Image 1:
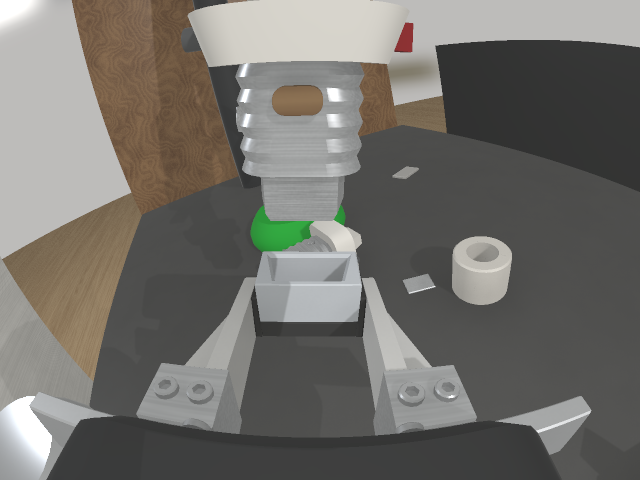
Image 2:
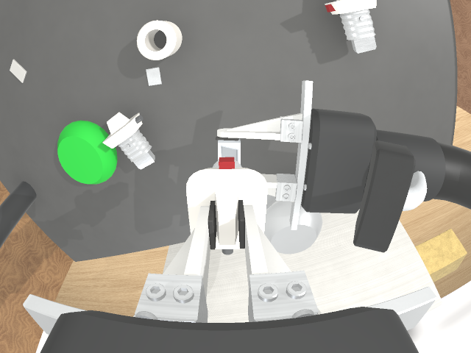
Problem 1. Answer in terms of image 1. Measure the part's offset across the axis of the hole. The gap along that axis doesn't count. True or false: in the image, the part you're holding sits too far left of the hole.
True
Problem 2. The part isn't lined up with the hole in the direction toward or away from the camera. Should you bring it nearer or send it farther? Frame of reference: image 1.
Nearer
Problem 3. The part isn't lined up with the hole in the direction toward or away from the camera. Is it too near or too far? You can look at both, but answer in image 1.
Too far
